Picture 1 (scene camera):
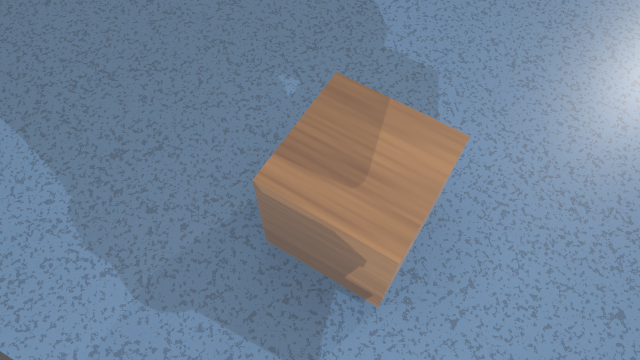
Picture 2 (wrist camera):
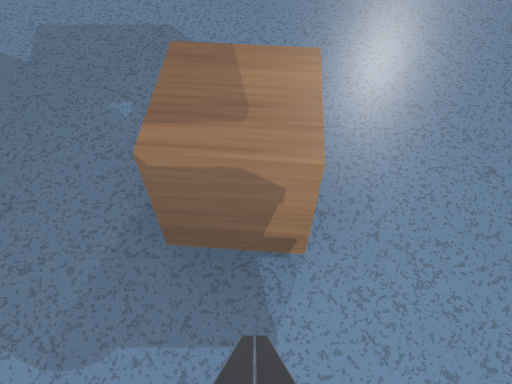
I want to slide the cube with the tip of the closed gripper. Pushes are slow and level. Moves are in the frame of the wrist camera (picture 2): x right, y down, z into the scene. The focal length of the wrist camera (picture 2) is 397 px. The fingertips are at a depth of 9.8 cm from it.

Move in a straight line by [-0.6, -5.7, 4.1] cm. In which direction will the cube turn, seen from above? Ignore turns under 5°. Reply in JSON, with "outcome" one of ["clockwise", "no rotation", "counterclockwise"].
{"outcome": "no rotation"}

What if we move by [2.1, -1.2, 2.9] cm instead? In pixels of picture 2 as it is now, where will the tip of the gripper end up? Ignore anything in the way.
[321, 287]
